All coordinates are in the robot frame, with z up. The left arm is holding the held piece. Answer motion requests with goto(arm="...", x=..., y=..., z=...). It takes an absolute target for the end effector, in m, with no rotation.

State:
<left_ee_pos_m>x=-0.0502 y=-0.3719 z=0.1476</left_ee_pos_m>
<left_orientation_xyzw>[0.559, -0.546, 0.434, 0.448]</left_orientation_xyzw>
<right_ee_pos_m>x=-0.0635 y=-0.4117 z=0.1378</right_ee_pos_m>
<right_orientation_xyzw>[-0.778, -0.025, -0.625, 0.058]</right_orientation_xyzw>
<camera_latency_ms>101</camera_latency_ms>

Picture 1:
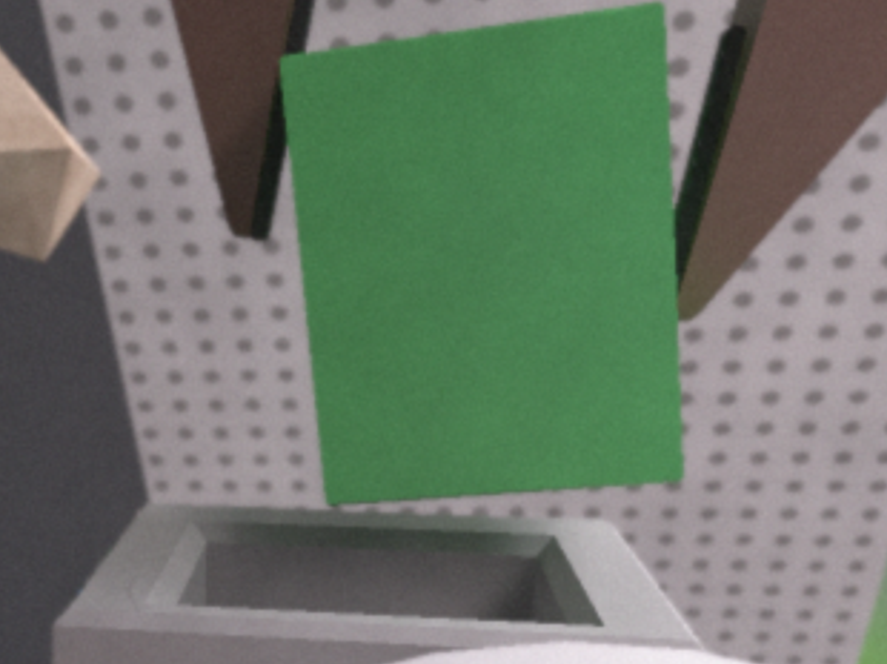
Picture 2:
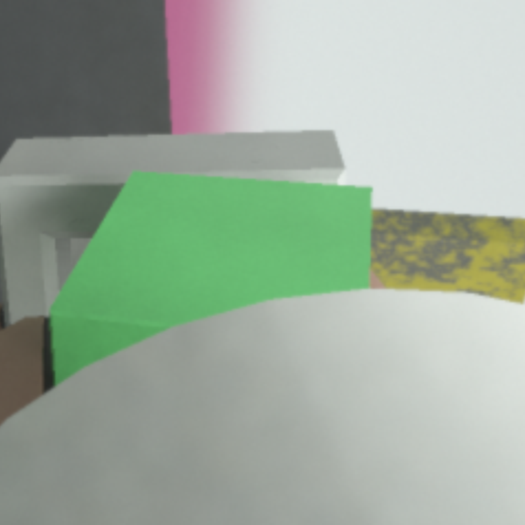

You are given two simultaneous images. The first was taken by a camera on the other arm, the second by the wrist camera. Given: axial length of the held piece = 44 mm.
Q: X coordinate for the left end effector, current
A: -0.0502 m
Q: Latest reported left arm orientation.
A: [0.559, -0.546, 0.434, 0.448]
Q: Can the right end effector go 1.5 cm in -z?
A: goto(arm="right", x=-0.0635, y=-0.4117, z=0.1228)
